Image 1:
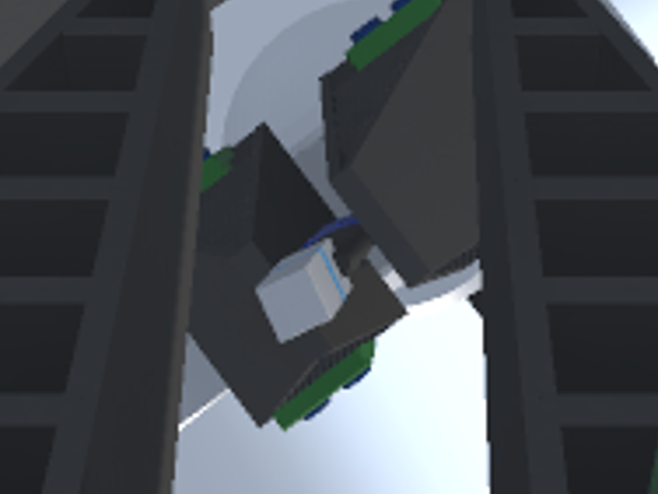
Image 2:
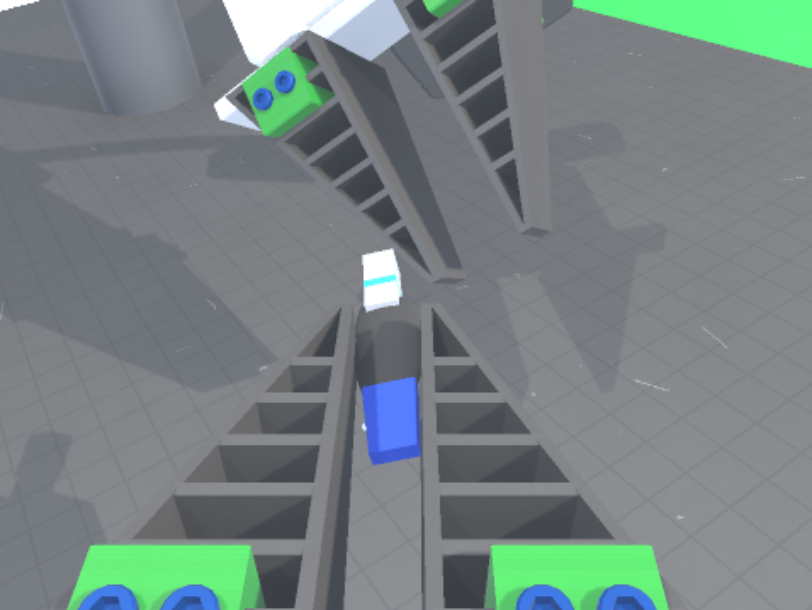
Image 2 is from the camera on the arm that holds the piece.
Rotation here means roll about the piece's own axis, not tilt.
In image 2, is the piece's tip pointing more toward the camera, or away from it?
Away
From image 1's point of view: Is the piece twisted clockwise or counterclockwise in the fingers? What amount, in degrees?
12 deg clockwise
